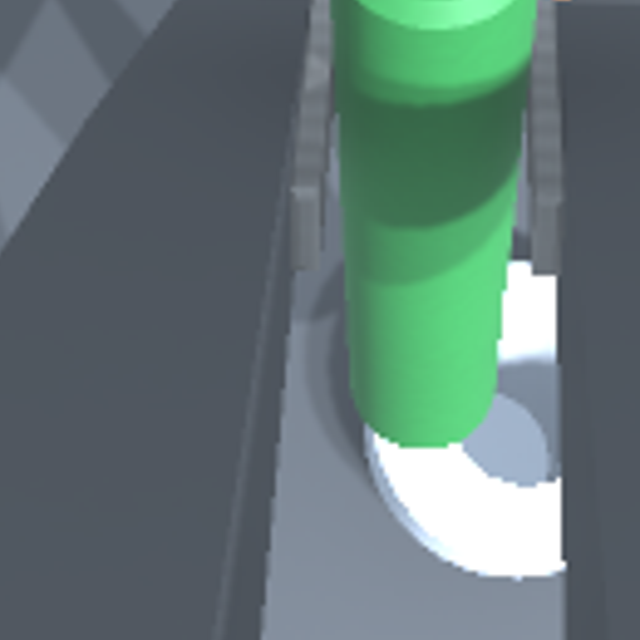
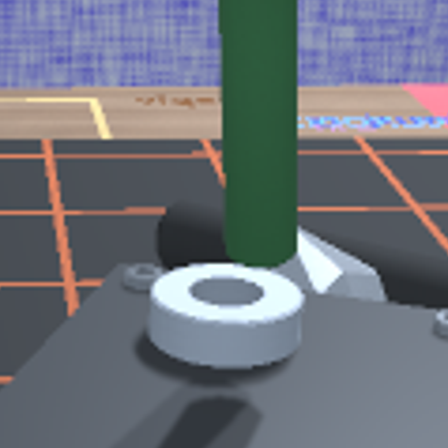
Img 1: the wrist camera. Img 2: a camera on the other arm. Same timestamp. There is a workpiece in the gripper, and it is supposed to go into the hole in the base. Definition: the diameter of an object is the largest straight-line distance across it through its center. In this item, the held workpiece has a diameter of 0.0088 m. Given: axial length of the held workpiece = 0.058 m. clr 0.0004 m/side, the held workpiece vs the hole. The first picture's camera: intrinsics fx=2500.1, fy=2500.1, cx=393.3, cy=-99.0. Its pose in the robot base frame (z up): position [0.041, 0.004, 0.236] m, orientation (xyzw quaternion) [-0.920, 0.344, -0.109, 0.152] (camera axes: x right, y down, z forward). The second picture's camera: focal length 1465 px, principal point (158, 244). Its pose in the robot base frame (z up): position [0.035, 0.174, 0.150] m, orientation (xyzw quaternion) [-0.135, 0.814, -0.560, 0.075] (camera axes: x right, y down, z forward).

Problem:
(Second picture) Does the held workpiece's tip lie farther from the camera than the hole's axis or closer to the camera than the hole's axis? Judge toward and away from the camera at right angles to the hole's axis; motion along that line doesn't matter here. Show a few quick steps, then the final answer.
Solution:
The second picture: leading end at (261, 254), hole at (226, 291)
The first picture: leading end at (422, 384), hole at (524, 409)
Let g be the gap along the axis, d the offset away from the second picture's camera, and s the offset to the right in the second picture
s ≈ 4.0 mm
In the second picture it looks 4.7 mm out along the axis: 0.92 g + 0.39 d = 4.7
In the first picture it looks -5.6 mm across the axis (right is positive): 0.99 d + 0.12 s = -5.6
Solving: g = 7.7 mm, d = -6.1 mm
Final answer: Closer
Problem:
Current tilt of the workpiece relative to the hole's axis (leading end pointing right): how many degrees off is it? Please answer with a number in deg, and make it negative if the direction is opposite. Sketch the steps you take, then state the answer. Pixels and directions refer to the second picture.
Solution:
Leading end at (261, 254)
30 mm back along its center line: (258, 20)
If it were straight, that would be at (275, 8)
The difference has a component of 16.9 px left
At about 8.95 px/mm, that's 16.9 / 8.95 = 1.9 mm
Its upper end leans asin(1.9 / 30) = 4° that way, so its leading end points right
Final answer: 4
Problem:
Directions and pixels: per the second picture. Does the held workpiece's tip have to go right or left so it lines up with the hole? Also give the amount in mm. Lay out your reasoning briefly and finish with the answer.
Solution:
Leading end at (261, 254), hole at (226, 291)
Gap along the axis ≈ 7.7 mm
Pushed straight in, it lands at (258, 312)
Its miss has a component of 32.4 px right
Scale that way ≈ 8.03 px/mm
Offset = 32.4 / 8.03 = 4.0 mm
Final answer: 4.0 mm left
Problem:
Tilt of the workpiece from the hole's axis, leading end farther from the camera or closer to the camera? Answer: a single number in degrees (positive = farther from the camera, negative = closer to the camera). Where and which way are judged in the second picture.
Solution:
9
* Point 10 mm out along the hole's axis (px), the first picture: (548, 382)
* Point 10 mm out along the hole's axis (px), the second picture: (230, 217)
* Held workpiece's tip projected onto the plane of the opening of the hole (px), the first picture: (409, 405)
